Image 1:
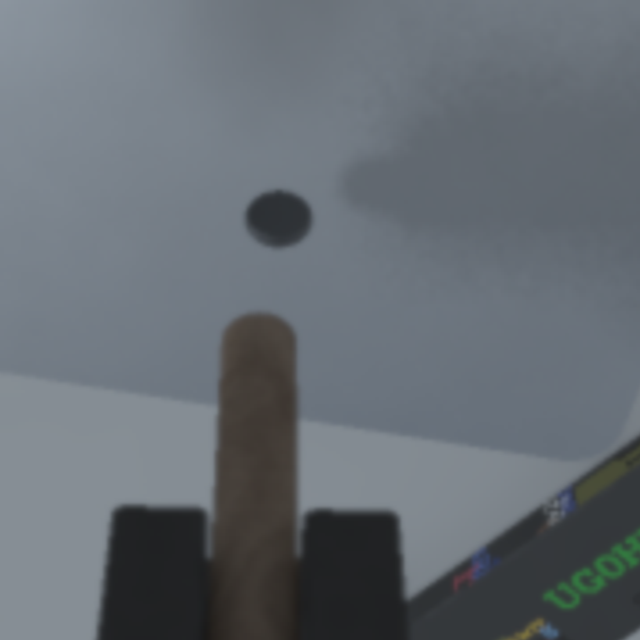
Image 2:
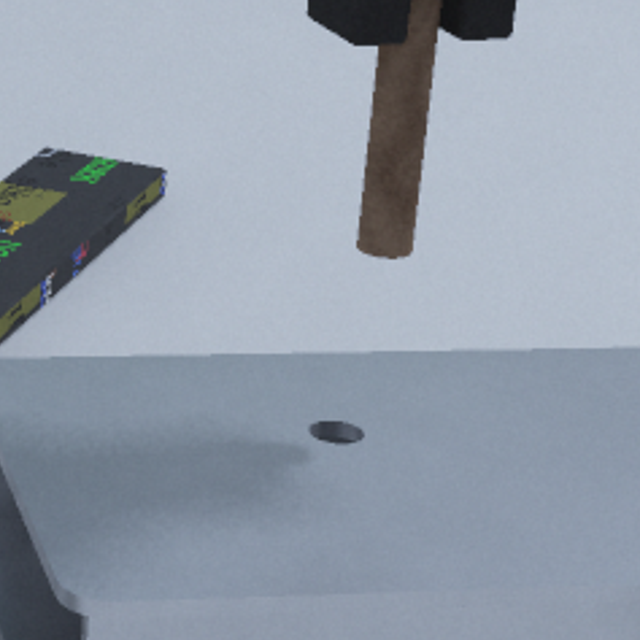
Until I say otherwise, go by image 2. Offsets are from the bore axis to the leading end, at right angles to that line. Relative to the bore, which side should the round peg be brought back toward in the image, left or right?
Left
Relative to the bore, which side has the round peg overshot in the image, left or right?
Right
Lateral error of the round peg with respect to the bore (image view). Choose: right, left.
Right
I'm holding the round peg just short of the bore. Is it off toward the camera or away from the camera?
It's off toward the camera.
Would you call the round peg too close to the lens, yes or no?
Yes
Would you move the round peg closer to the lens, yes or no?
No
